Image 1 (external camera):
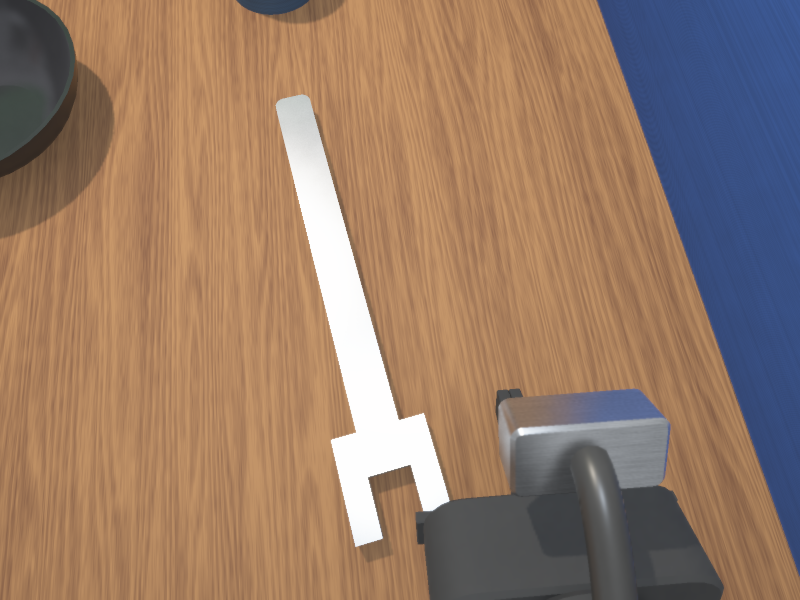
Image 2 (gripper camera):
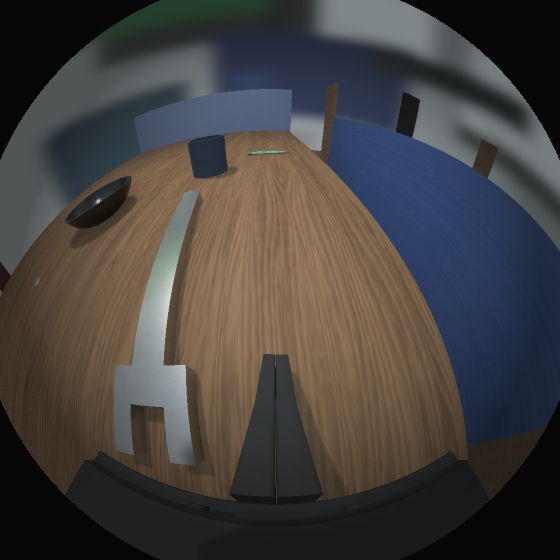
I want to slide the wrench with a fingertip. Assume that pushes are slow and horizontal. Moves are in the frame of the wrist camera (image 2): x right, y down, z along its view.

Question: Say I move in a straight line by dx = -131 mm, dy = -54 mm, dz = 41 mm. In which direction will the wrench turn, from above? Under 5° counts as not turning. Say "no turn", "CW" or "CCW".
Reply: CW
